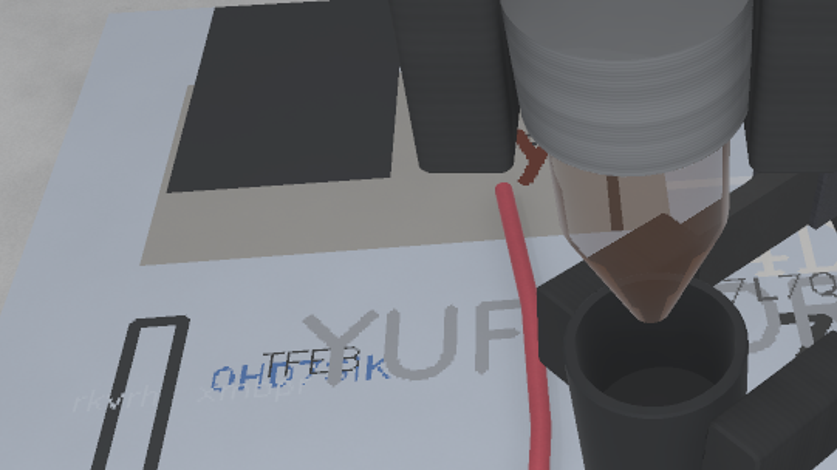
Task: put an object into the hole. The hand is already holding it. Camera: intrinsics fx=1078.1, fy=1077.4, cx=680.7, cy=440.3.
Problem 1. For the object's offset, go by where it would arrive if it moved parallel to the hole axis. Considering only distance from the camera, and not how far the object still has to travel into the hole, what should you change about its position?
Move it farther from the camera
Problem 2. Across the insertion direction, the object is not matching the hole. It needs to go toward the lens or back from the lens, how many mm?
Back from the lens, 2.5 mm.
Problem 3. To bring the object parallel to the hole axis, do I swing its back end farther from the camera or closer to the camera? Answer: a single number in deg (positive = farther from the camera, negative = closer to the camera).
0
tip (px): (651, 308)
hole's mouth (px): (655, 340)
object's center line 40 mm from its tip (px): (632, 60)
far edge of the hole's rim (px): (650, 279)
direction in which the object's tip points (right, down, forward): [0.03, 0.55, 0.84]
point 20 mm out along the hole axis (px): (648, 244)
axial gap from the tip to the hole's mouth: 10.2 mm
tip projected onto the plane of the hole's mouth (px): (654, 354)
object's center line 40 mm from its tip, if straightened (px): (632, 60)
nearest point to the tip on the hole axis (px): (651, 294)
